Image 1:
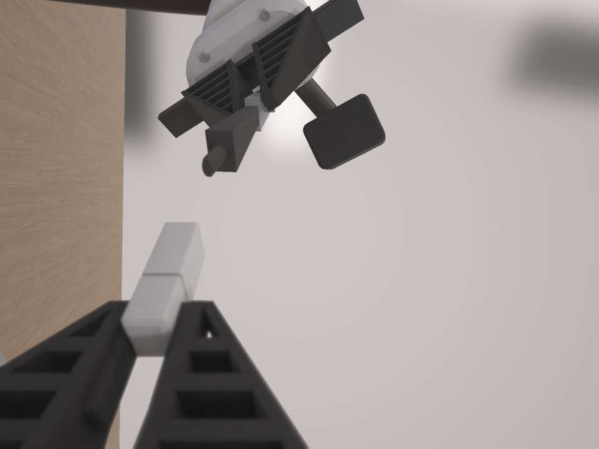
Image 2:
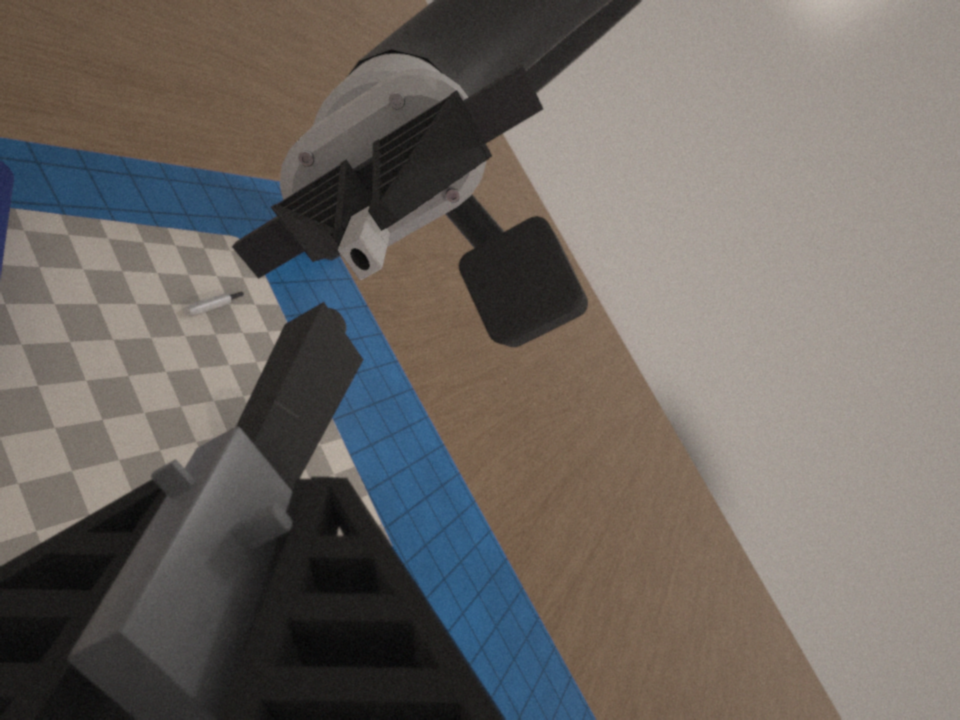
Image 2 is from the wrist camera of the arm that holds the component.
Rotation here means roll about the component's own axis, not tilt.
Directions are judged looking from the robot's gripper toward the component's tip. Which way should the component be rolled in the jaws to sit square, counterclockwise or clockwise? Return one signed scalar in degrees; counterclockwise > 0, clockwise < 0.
-30
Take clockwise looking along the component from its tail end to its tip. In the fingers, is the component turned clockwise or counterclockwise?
Counterclockwise
